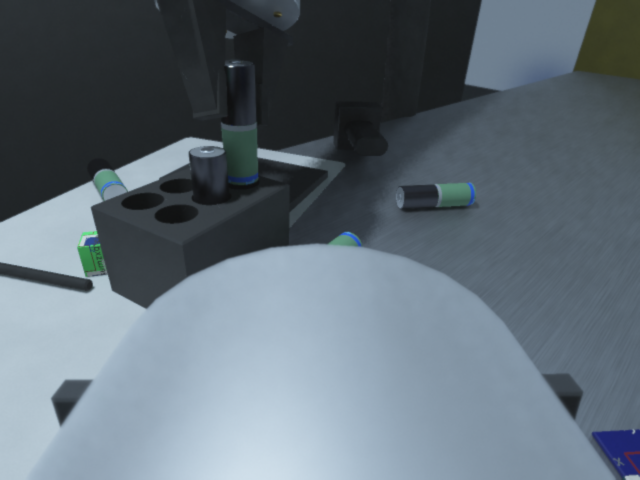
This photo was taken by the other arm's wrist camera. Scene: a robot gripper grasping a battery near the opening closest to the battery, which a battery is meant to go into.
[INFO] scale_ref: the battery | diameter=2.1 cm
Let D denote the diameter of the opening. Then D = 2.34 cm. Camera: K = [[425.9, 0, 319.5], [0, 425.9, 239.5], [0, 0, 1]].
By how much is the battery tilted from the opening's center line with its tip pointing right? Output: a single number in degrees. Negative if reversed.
0
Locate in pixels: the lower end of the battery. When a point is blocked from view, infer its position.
(241, 178)
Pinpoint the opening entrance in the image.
(241, 182)
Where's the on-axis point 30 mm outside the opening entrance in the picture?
(238, 136)
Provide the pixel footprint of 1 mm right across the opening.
1.6
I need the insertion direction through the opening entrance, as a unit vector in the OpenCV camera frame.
[-0.04, 0.86, 0.51]
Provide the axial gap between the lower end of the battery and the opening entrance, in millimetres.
2.4 mm
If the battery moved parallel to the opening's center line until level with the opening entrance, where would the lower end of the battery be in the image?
(242, 182)
